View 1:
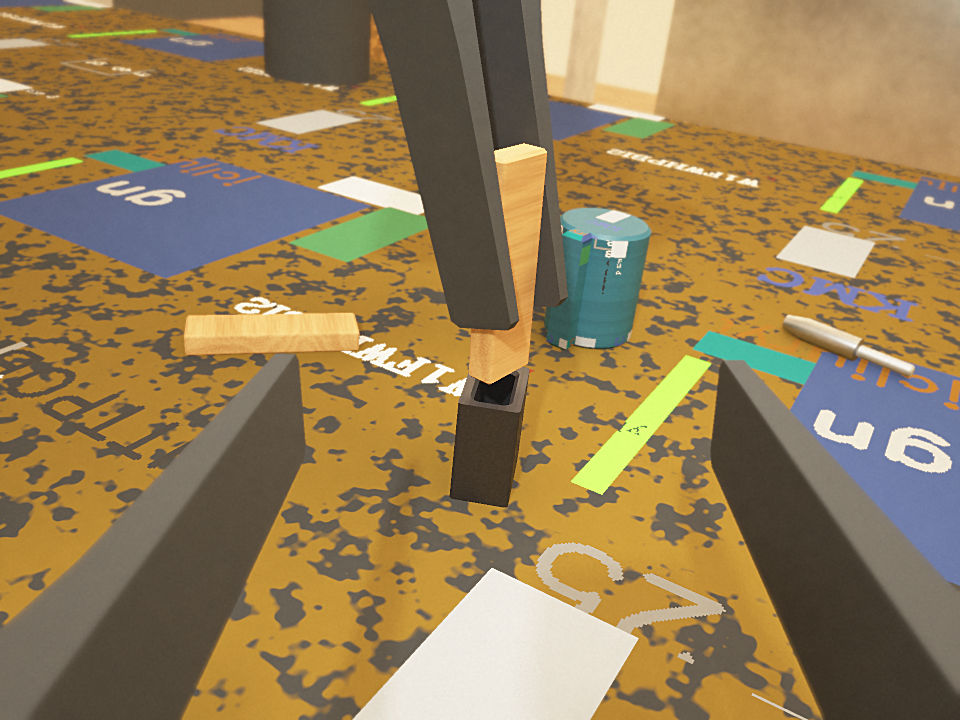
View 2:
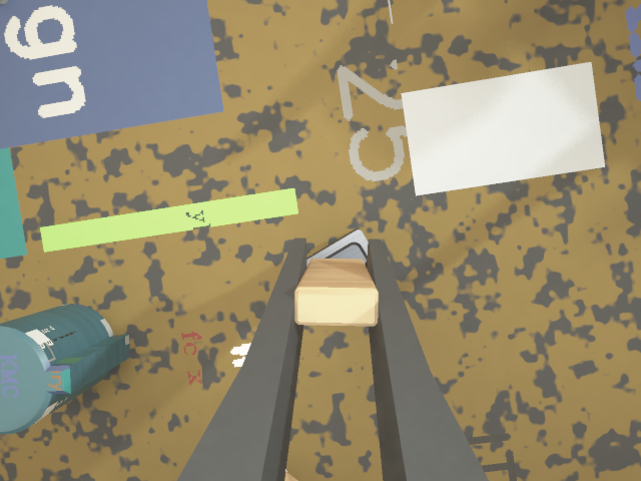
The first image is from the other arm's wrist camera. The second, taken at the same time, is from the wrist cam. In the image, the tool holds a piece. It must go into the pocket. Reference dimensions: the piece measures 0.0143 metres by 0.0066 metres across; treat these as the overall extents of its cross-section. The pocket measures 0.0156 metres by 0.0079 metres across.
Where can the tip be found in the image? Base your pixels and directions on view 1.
[498, 370]
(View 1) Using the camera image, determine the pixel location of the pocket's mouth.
[495, 384]
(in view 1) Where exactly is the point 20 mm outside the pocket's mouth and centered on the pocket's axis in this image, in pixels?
[504, 304]
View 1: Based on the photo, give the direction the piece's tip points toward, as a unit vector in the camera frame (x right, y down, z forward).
[-0.05, 0.88, 0.47]
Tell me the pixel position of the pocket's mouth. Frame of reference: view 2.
[338, 269]
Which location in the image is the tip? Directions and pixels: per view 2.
[336, 270]
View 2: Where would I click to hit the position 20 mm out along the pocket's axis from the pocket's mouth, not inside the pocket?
[336, 278]
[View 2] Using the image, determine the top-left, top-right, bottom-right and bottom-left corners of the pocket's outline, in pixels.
[307, 271], [356, 242], [370, 267], [321, 296]
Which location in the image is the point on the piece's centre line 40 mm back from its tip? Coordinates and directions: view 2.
[336, 297]
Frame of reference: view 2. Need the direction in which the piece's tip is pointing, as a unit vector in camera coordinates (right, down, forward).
[0.03, -0.07, 1.00]
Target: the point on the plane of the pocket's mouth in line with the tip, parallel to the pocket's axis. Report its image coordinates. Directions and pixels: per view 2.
[337, 269]
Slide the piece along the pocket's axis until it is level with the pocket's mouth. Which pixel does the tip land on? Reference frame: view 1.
[497, 384]
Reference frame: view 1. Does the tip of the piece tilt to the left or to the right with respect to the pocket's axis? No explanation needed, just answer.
Right
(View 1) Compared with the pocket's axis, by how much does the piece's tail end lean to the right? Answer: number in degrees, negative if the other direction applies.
-2
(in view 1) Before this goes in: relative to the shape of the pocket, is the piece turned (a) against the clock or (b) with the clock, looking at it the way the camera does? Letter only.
b
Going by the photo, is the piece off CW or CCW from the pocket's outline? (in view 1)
It's off 32° CW.
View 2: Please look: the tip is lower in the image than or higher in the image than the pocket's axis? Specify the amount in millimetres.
Higher, 0.1 mm
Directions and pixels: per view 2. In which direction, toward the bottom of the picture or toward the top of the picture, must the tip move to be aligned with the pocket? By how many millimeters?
Down, 0.1 mm
